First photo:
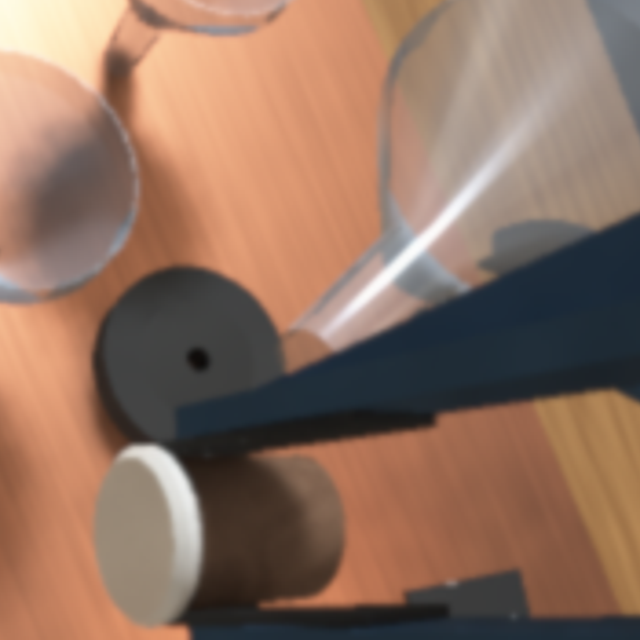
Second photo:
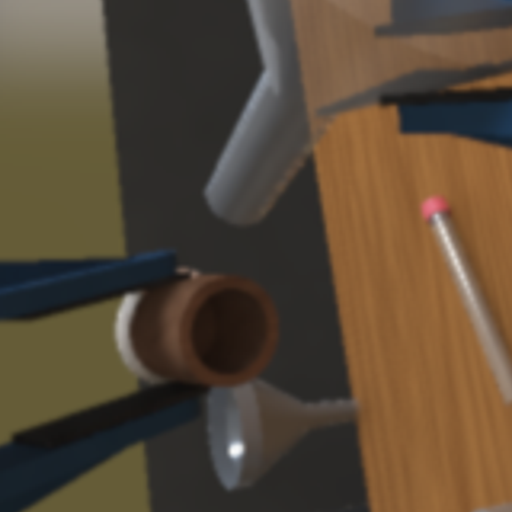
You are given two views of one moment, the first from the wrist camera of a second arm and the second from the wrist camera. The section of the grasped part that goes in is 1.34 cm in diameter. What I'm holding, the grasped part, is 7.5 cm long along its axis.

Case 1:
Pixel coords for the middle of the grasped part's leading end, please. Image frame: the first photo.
(308, 363)
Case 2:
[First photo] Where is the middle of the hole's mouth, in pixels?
(299, 526)
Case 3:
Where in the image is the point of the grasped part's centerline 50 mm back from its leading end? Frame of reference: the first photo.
(485, 201)
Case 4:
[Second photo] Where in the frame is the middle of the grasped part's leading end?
(236, 200)
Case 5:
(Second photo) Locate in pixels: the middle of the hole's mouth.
(230, 331)
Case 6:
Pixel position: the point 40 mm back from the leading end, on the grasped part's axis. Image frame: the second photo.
(335, 38)
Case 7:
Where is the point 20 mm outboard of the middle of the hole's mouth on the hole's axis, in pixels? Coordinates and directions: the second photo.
(287, 335)
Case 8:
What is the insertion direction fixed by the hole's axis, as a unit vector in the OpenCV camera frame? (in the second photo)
[-0.59, 0.14, 0.79]
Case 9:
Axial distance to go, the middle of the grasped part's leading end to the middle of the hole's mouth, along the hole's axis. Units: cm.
0.6 cm
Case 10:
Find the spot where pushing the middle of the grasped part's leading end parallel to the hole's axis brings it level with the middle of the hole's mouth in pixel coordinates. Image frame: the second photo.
(221, 202)
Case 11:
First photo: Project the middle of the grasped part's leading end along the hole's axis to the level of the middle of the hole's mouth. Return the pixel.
(275, 362)
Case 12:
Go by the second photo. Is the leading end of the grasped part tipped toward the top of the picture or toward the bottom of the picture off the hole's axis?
Down
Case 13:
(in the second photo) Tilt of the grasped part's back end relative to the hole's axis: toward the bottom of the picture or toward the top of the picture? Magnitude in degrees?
Up, 34 deg
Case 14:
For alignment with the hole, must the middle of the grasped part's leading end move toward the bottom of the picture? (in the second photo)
Yes
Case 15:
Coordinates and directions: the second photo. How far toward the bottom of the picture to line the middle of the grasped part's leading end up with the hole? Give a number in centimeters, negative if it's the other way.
2.2
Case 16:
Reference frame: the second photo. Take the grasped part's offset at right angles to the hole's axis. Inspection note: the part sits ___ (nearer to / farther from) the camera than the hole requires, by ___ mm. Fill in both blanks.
Nearer to, 2 mm
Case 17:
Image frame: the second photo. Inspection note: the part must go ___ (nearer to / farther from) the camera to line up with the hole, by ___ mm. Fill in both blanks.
Farther from, 2 mm
